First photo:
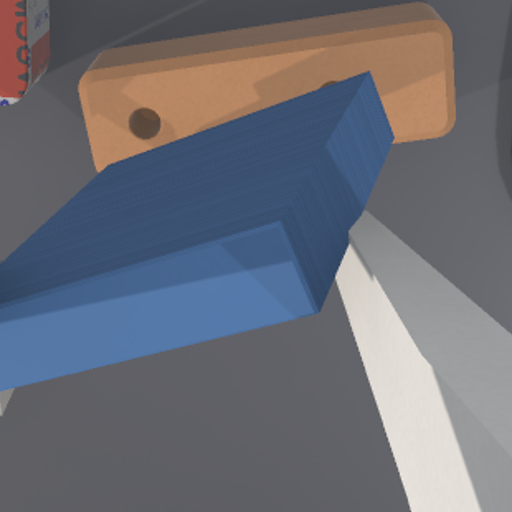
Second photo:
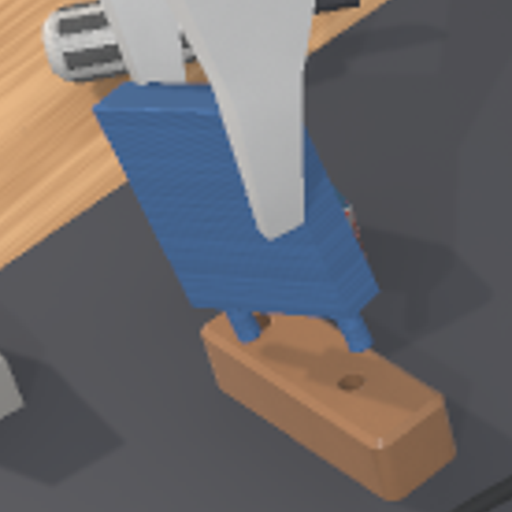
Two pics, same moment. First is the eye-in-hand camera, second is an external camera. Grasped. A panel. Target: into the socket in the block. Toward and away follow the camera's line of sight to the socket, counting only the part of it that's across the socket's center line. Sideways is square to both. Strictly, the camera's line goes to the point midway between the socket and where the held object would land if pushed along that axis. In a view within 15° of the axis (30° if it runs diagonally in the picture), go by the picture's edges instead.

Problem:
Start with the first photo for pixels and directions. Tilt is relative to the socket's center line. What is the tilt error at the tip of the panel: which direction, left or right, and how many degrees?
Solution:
Right, 14°
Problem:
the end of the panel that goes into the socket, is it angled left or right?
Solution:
right
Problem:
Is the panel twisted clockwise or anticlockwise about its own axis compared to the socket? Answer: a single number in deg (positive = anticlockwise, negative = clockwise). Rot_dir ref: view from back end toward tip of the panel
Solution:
+15
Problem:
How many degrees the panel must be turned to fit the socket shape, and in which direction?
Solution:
15° clockwise
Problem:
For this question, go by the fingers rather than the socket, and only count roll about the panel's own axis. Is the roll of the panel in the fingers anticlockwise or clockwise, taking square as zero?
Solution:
Anticlockwise
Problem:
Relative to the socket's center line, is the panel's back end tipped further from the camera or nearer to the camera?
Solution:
Further
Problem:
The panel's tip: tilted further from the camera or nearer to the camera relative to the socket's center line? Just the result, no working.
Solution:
Nearer
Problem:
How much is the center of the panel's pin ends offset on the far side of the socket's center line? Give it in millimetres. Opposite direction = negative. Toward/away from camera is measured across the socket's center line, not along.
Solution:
0
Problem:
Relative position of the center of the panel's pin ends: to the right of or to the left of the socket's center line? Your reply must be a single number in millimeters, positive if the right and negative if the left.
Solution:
+5
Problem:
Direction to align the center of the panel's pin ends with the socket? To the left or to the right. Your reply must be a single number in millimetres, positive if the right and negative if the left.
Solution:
-5
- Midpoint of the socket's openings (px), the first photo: (237, 110)
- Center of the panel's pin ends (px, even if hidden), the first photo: (263, 126)
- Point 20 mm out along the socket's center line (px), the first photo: (233, 142)
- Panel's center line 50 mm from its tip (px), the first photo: (171, 243)
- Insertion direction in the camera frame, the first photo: [0.07, -0.45, 0.89]
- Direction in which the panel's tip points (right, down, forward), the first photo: [0.31, -0.47, 0.82]
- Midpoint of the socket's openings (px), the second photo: (304, 351)
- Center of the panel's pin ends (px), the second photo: (305, 342)
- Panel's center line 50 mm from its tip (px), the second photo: (225, 174)
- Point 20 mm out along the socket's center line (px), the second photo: (287, 292)
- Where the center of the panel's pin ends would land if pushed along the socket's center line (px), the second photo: (311, 362)
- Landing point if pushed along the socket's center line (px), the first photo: (263, 115)
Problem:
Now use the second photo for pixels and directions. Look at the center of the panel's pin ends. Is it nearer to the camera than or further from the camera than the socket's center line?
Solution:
Nearer
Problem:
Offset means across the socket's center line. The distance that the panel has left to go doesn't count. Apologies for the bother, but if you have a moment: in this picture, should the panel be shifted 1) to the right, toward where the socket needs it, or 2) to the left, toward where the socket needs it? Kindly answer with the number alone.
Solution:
2
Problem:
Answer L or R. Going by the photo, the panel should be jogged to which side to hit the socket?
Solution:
L
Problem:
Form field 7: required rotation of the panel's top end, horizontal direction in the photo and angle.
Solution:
Right, 7°
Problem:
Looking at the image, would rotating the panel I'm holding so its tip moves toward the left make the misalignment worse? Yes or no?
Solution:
No
